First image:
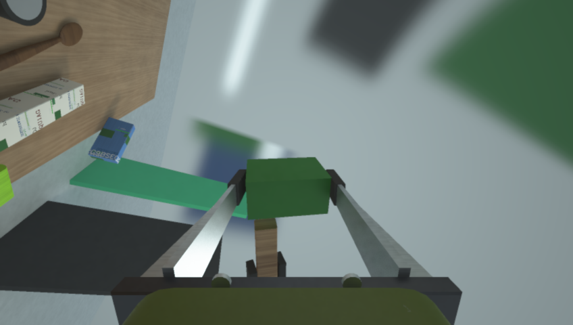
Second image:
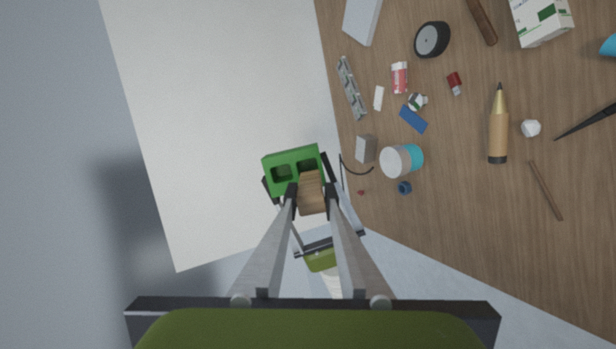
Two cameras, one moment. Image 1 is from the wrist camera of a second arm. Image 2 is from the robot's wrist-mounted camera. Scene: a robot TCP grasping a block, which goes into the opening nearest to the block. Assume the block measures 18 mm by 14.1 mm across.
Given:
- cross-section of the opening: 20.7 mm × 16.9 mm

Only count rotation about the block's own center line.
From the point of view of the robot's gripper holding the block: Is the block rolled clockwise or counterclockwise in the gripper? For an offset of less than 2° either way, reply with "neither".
Counterclockwise

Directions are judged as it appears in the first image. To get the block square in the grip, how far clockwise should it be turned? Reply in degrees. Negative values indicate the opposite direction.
-12

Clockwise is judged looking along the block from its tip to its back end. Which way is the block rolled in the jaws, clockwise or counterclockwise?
Clockwise
